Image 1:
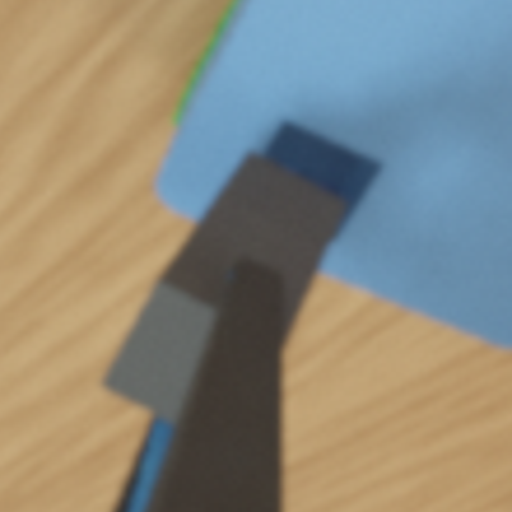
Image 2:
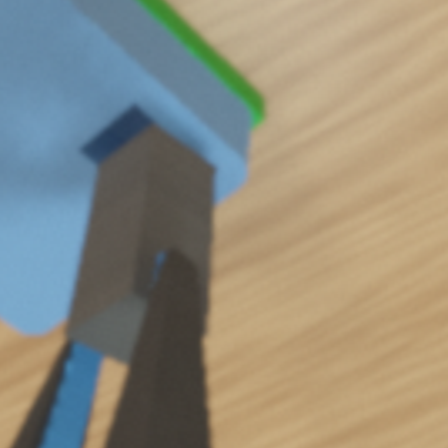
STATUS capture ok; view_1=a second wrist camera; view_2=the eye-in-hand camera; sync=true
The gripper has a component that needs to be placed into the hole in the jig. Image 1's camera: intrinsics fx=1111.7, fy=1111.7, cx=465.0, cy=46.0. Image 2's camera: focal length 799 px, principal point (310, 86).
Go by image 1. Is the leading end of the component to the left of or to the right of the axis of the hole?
Left

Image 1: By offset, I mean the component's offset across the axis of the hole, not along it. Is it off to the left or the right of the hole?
left

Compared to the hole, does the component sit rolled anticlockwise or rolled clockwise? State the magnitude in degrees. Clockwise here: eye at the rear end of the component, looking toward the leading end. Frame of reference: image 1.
0 deg

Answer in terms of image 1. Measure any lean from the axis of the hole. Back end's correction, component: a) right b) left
a

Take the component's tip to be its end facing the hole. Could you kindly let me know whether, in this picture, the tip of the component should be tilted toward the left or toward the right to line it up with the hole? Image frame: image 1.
The tip should be tilted toward the left.

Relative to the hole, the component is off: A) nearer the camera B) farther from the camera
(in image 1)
B

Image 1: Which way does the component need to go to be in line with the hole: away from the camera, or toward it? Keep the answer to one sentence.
It needs to go toward the camera.

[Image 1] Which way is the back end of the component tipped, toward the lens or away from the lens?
Toward the lens

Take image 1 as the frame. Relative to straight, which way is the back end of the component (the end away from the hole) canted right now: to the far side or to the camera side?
Camera side
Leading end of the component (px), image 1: (274, 219)
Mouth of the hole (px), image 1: (310, 182)
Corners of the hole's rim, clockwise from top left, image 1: (283, 118), (384, 164), (335, 242), (236, 200)
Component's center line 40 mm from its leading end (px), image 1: (199, 352)
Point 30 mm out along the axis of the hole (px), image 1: (288, 299)
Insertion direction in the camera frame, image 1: [-0.02, -0.47, 0.88]
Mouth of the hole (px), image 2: (136, 153)
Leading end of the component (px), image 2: (157, 165)
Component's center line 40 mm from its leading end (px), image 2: (138, 319)
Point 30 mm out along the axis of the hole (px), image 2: (110, 234)
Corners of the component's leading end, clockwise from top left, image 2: (98, 164), (154, 122), (216, 166), (160, 204)
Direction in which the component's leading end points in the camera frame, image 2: [-0.06, -0.64, 0.76]
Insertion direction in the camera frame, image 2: [-0.02, -0.47, 0.88]
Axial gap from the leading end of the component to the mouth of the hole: 7 mm
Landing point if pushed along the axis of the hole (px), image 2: (162, 149)
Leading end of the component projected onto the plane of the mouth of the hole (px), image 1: (279, 196)

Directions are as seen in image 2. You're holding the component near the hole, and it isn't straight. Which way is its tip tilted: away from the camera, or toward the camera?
toward

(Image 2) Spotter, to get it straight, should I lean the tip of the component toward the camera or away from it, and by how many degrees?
Away from the camera, 11°
